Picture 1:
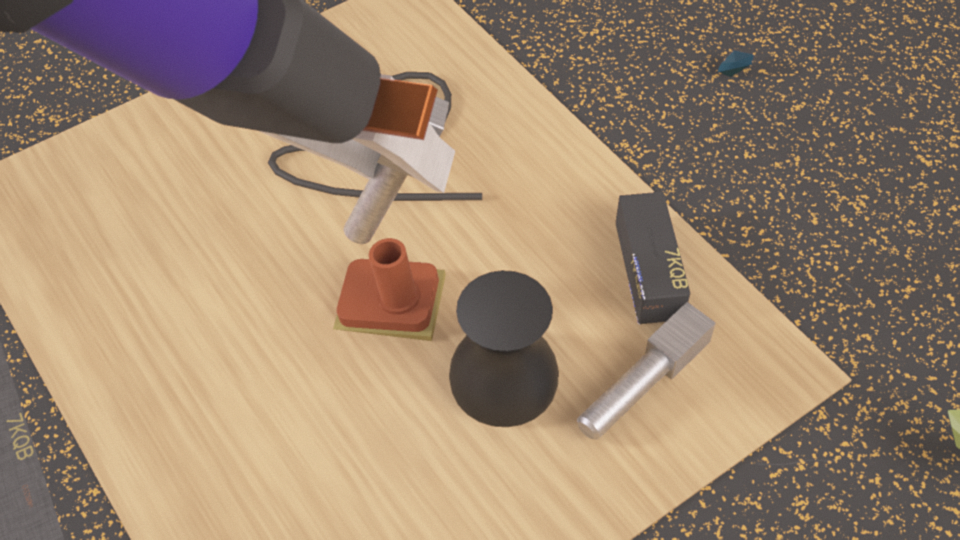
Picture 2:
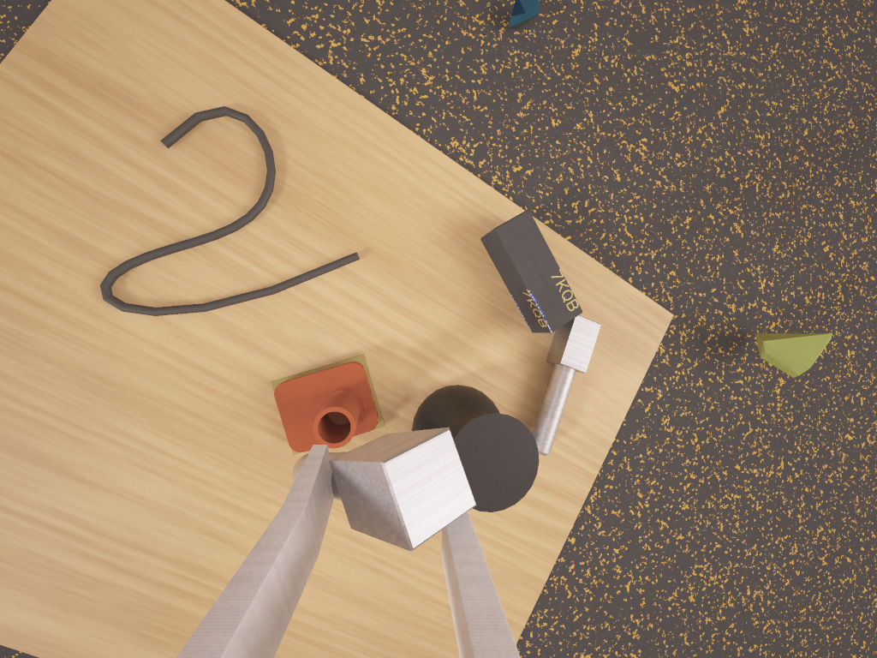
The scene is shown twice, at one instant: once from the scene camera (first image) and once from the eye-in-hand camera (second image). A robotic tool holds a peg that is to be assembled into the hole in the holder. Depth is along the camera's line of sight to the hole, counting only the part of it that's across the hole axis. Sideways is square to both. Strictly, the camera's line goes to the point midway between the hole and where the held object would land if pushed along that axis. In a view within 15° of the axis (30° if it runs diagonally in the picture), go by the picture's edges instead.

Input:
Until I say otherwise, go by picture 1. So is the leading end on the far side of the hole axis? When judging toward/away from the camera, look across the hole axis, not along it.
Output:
no
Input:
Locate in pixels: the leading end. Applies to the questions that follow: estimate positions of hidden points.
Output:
(356, 234)
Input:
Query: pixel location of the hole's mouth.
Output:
(387, 252)
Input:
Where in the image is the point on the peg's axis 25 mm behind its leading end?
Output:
(373, 203)
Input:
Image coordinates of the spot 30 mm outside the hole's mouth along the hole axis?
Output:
(377, 217)
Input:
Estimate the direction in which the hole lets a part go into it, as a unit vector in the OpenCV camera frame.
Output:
[0.10, 0.59, 0.80]
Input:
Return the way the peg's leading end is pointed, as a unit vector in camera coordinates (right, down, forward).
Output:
[-0.42, 0.59, 0.69]
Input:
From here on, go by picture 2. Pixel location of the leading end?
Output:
(310, 472)
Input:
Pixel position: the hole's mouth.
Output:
(334, 427)
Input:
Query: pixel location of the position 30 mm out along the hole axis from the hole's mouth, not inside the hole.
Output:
(325, 446)
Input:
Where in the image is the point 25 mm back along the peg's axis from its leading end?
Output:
(330, 474)
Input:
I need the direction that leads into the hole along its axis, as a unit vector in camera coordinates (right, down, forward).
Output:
[-0.15, -0.01, 0.99]
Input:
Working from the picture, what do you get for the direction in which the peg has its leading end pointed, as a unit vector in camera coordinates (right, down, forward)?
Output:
[-0.55, 0.26, 0.79]
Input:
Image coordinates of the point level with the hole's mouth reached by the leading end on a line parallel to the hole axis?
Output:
(319, 452)
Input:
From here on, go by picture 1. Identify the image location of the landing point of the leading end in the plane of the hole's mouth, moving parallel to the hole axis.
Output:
(365, 265)
